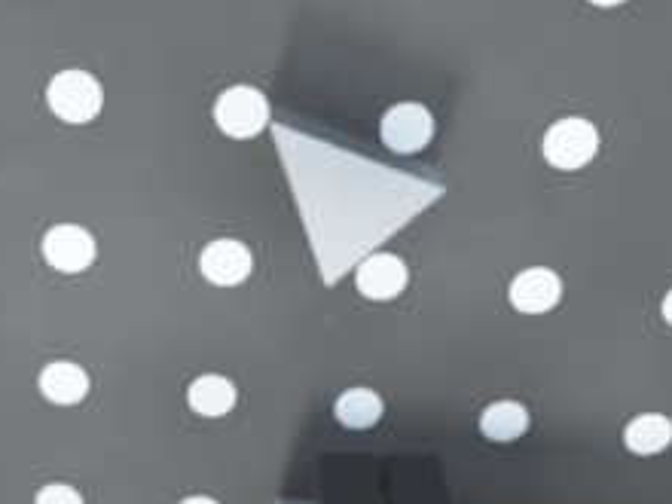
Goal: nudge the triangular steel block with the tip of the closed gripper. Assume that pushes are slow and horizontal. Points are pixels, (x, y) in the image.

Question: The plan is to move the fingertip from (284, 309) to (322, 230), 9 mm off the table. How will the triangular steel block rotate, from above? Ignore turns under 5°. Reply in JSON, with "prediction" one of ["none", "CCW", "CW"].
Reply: {"prediction": "CCW"}
